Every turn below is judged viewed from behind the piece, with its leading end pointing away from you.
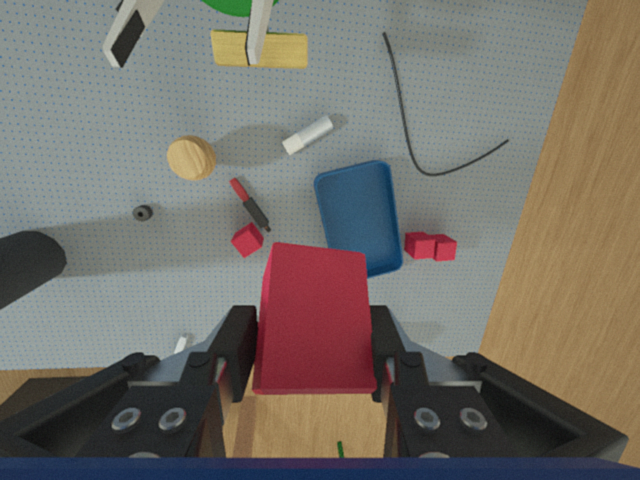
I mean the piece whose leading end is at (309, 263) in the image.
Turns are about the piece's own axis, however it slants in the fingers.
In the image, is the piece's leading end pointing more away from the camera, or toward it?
away
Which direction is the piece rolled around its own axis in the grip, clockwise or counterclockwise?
clockwise
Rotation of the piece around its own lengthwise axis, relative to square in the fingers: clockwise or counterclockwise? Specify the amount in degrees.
clockwise, 16°
